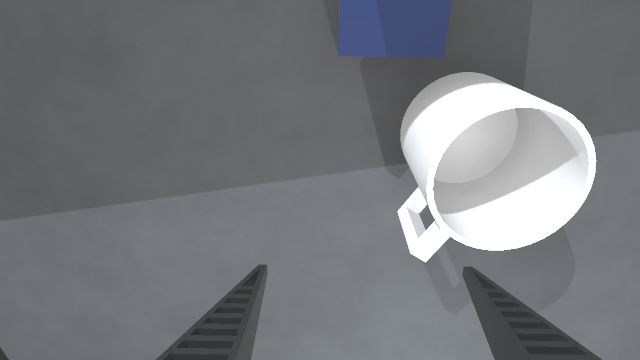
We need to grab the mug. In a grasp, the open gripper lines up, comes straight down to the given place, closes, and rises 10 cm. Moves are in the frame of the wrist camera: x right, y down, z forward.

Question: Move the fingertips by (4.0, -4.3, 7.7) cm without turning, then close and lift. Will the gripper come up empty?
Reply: No

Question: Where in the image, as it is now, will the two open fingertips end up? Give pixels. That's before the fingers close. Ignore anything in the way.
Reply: (353, 165) and (483, 165)

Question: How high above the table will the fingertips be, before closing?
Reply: 6.4 cm

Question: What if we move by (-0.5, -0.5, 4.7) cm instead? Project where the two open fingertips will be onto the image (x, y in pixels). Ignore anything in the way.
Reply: (271, 238) and (419, 239)
